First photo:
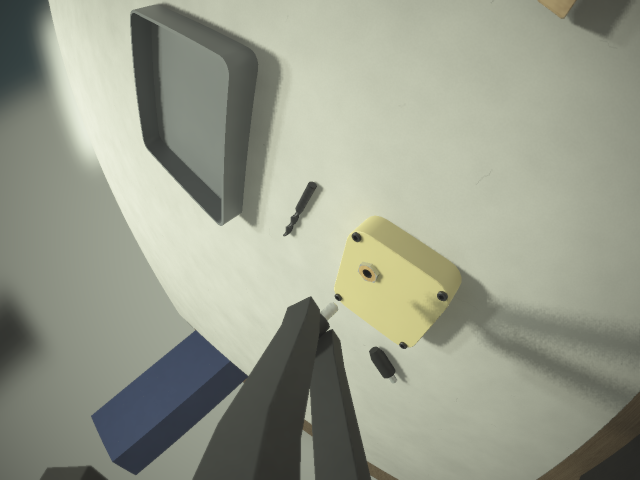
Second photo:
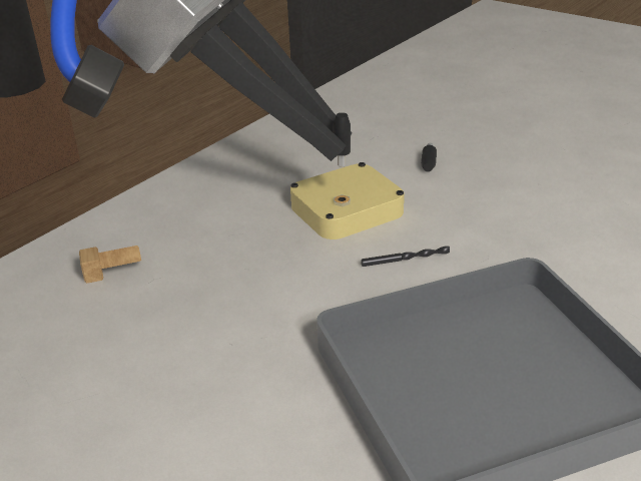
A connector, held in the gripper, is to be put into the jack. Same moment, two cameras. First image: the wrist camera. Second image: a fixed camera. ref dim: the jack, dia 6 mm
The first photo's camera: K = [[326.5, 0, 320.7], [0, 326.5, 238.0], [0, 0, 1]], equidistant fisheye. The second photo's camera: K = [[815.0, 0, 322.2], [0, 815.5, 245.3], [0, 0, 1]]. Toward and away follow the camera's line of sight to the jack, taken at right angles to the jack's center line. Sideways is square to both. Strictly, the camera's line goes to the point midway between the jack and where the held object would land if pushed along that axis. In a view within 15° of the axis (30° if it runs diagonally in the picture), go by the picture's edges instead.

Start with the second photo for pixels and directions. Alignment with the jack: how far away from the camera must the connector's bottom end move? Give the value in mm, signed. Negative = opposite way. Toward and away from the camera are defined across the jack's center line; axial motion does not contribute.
+0.4
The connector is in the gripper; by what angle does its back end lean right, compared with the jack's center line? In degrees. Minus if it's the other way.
+1.5
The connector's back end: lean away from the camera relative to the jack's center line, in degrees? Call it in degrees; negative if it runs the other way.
-0.8
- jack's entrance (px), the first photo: (367, 273)
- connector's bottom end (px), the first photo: (335, 305)
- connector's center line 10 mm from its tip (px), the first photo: (321, 318)
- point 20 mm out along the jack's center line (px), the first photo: (344, 297)
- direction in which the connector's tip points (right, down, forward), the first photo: [0.66, -0.52, 0.54]
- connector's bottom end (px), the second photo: (341, 165)
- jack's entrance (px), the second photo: (341, 199)
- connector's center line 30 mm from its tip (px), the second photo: (341, 126)
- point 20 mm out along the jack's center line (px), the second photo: (341, 174)
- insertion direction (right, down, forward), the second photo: [0.04, 0.83, 0.55]
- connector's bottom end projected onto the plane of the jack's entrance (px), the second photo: (342, 199)
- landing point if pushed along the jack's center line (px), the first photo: (366, 273)
